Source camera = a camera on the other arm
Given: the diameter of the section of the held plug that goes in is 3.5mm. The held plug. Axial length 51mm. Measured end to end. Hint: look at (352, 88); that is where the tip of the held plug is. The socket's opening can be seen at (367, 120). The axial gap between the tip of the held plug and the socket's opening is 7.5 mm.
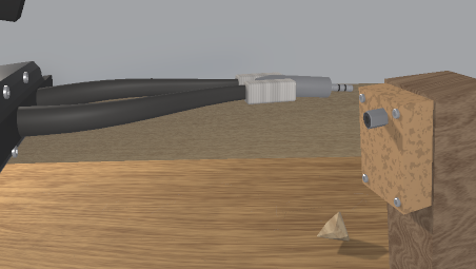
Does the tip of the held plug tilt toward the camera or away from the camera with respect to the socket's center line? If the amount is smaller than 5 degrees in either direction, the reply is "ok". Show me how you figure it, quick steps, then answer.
If it were straight, the held plug would be seen about 65° from end-on
It's seen about 62° from end-on
Its rear end leans 65 - 62 = 3° toward the camera, so its tip points away from the camera
Answer: ok
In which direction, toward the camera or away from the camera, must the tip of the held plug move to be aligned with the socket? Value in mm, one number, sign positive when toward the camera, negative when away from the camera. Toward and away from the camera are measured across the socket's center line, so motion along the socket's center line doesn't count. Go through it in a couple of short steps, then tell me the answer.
Tip at (352, 88), socket at (367, 120)
Gap along the axis ≈ 7.5 mm
Pushed straight in, it lands at (365, 86)
Its miss has a component of 3.8 px toward the camera
Scale that way ≈ 0.84 px/mm
Offset = 3.8 / 0.84 = 4.5 mm
Answer: -4.5
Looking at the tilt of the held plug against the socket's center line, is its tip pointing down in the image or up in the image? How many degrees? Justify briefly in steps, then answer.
Tip at (352, 88)
20 mm back along its center line: (316, 86)
If it were straight, that would be at (316, 94)
The difference has a component of 7.0 px up in the image
At about 2.03 px/mm, that's 7.0 / 2.03 = 3.4 mm
Its rear end leans asin(3.4 / 20) = 10° that way, so its tip points down in the image
Answer: Down, 10 degrees
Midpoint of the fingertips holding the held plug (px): (286, 85)
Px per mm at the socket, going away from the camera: 0.8
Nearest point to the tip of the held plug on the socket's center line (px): (354, 122)
